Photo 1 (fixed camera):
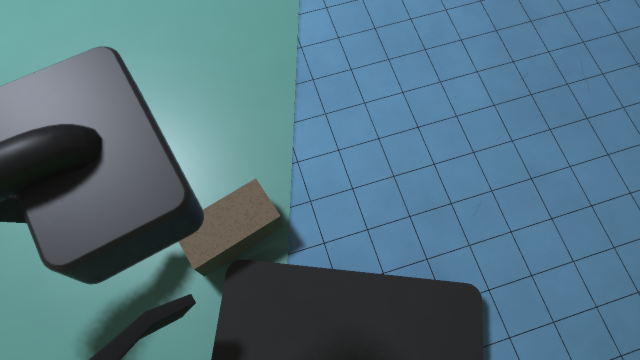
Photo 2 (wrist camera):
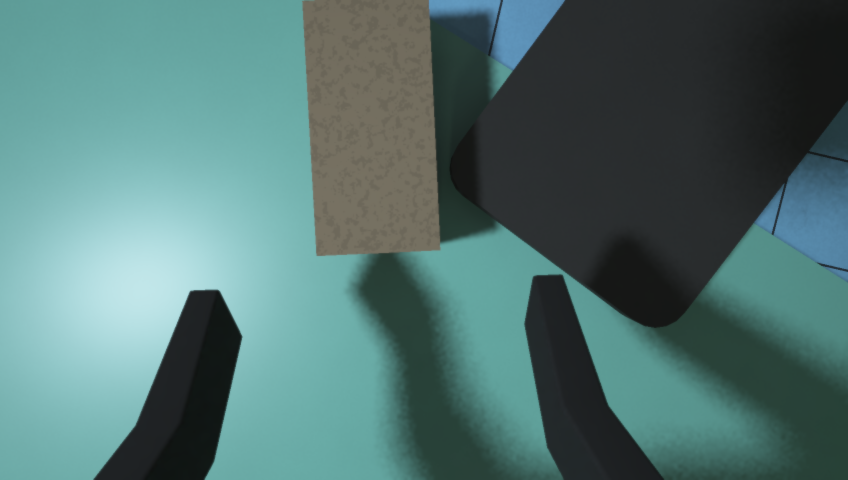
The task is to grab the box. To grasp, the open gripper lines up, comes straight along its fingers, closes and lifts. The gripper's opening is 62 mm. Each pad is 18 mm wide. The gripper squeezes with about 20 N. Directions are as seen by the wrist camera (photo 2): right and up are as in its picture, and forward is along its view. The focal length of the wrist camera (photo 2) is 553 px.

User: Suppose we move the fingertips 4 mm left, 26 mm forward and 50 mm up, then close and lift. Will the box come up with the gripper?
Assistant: Yes
